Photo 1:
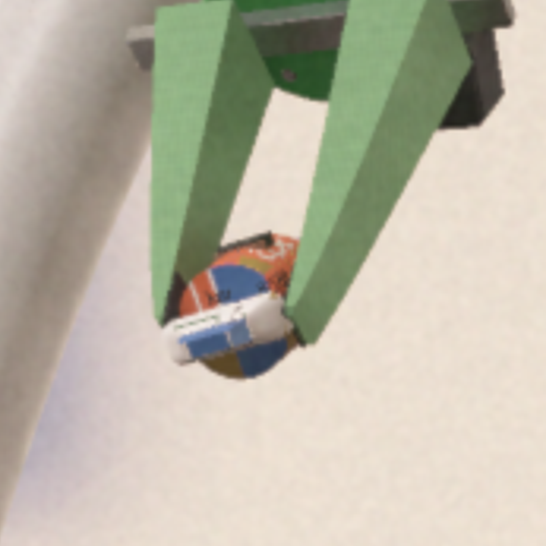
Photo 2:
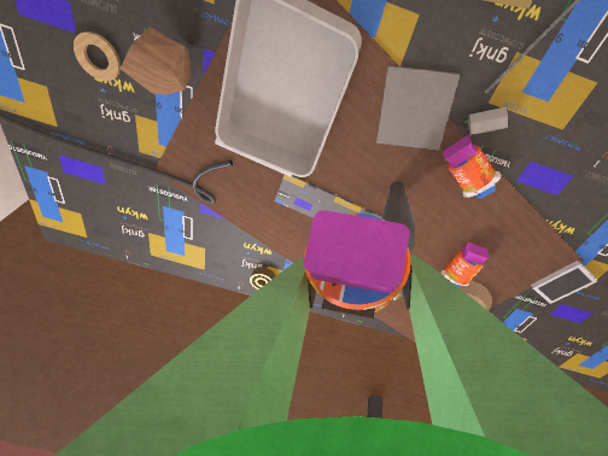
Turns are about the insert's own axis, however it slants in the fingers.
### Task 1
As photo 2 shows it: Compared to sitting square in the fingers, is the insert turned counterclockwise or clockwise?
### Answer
clockwise
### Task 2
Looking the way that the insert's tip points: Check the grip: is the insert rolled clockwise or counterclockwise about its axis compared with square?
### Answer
clockwise
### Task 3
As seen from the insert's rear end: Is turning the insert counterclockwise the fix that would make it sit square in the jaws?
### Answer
yes
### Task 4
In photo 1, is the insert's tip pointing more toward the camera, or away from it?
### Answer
toward
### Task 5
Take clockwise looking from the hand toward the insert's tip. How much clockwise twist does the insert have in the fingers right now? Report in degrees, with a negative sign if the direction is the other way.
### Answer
10.6
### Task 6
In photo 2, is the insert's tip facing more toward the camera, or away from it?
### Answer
away
